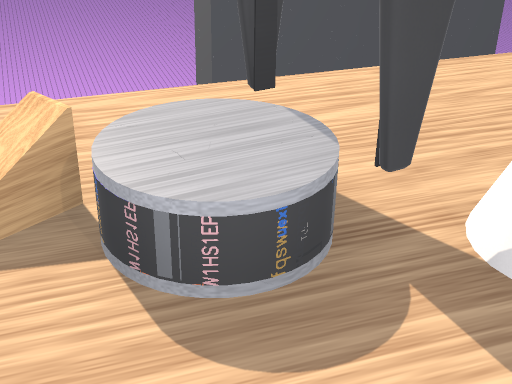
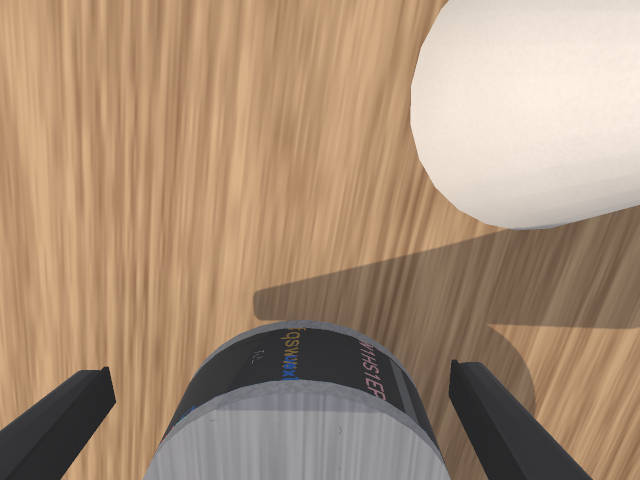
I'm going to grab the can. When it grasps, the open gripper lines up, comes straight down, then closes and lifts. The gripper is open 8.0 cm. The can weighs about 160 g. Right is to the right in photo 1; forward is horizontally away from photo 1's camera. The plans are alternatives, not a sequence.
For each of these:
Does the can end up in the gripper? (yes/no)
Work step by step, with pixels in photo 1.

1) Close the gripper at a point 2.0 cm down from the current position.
Open fingertips: (264, 133) and (380, 214)
Their height above the table: 1.3 cm
Way in: clear.
The fingers overlap it by 2.2 cm from their tips.
They only catch its edge, so the first finger pushes it aside.
Answer: no

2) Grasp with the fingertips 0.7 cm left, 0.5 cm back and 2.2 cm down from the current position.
Open fingertips: (248, 141) and (361, 226)
Their height above the table: 1.1 cm
Way in: clear.
The fingers overlap it by 2.4 cm from their tips.
They meet a corner or a slope.
That's too steep for friction to hold.
Answer: no
